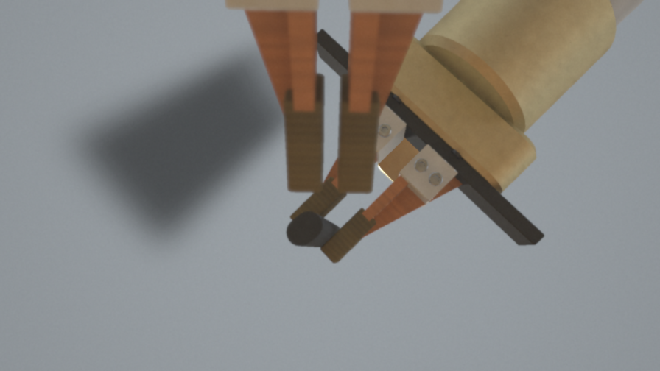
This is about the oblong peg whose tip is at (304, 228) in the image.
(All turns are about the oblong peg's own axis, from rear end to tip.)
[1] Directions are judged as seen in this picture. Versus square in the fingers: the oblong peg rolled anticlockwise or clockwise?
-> Clockwise
